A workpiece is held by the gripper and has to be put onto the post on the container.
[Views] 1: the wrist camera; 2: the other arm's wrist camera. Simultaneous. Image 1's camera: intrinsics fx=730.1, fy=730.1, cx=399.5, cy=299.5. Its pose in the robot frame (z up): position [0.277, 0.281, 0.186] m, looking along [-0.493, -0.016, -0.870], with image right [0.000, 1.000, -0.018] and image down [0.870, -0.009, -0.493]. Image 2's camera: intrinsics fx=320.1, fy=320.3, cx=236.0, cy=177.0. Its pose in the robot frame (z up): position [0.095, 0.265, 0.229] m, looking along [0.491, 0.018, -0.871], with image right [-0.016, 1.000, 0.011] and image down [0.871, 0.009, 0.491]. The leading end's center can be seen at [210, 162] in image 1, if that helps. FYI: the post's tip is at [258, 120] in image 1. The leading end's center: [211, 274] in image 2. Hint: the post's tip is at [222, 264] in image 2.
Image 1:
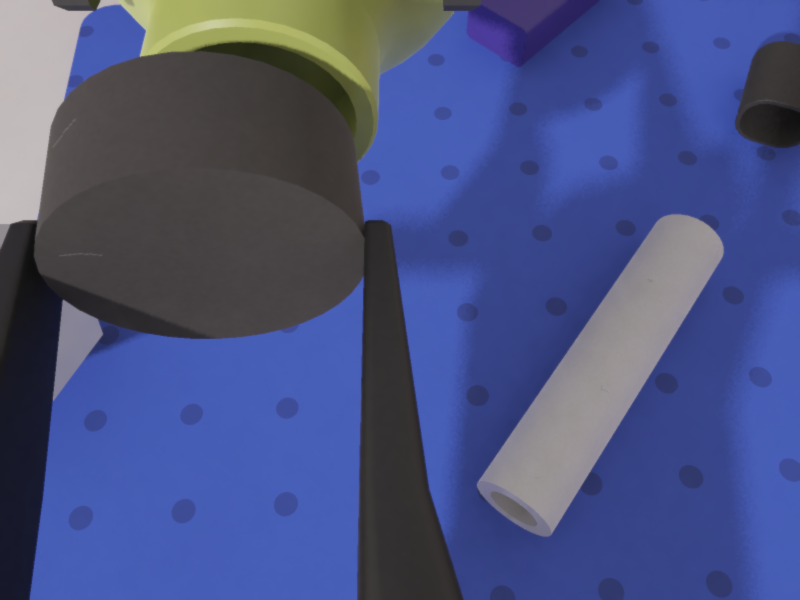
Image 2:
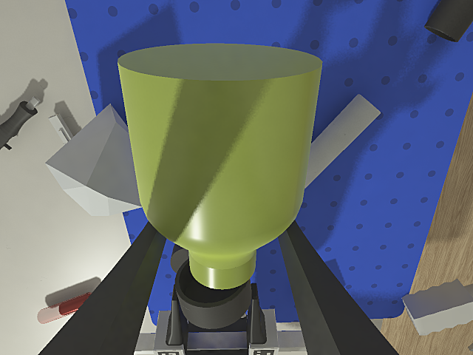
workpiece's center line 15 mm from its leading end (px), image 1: [210, 262]
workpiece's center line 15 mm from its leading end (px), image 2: [216, 294]
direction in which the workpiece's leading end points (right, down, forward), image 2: [-0.10, -0.85, -0.51]
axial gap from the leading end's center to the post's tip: 7.2 mm
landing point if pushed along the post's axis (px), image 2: [211, 264]
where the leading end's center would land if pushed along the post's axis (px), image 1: [217, 120]

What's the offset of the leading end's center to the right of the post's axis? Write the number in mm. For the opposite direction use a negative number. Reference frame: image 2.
-5.4

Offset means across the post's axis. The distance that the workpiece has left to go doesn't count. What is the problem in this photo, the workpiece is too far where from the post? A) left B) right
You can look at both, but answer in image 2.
A

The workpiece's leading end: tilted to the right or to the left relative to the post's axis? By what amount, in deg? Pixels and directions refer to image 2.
left, 6.9°

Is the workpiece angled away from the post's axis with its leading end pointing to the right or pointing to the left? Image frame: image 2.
left

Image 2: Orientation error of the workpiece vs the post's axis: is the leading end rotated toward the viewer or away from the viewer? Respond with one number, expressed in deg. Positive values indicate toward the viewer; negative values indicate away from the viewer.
0.4

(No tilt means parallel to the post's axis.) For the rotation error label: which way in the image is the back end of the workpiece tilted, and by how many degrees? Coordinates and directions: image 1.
Right, 6.8°

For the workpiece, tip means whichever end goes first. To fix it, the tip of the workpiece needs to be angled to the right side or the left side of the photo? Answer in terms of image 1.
It needs to be angled to the right side.

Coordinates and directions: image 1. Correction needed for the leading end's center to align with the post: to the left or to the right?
right

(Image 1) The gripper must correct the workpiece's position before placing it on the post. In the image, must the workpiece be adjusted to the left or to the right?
To the right
